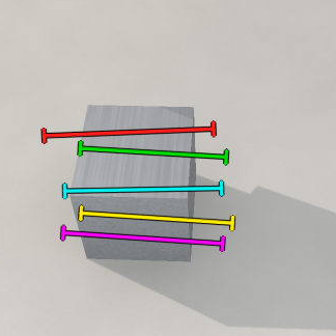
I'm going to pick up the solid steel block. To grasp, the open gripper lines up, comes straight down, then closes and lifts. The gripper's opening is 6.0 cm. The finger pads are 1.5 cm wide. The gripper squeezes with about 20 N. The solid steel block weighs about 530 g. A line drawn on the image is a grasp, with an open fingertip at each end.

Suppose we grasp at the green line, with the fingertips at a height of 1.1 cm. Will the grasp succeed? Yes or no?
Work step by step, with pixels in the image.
Open fingertips: (80, 148) and (226, 157)
Way in: clear.
The fingers overlap it by 2.9 cm from their tips.
Width at the pads: 3.9 cm
Once gripped, the pads press on it head-on.
Weight: about 530 g
Center of mass: (139, 183), 2.1 cm horizontally from the middle of where it's gripped
The pads can hold that.
Answer: Yes
